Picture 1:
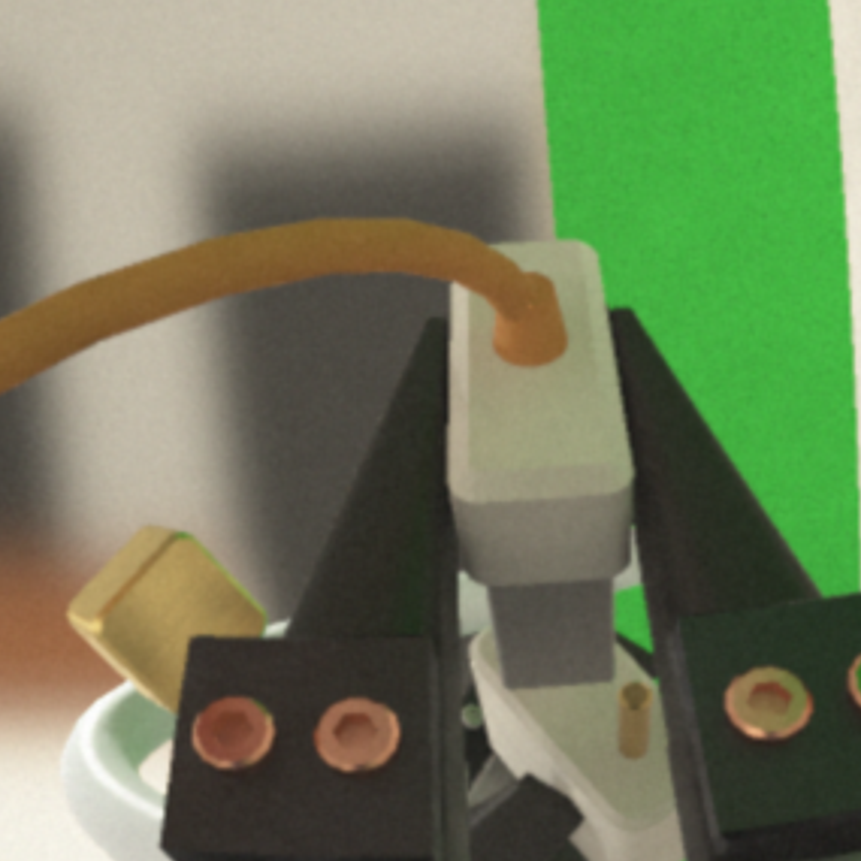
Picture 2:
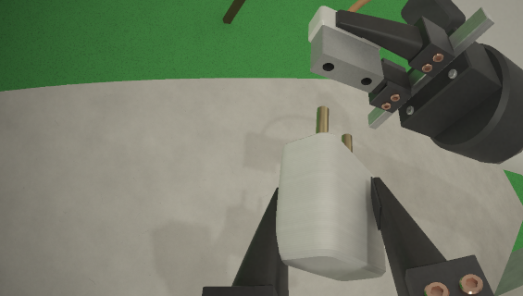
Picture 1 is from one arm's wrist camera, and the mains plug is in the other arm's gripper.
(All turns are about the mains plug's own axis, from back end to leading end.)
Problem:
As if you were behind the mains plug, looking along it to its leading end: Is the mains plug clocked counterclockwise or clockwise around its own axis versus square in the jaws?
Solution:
counterclockwise
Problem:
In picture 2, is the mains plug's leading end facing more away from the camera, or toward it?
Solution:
away
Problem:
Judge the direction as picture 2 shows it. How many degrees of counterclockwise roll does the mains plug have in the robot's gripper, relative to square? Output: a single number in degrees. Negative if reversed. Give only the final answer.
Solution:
27
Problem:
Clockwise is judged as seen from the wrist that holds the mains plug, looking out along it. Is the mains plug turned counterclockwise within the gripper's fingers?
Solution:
yes
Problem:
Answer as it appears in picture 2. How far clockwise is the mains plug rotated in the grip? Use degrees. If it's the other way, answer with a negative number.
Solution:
-27
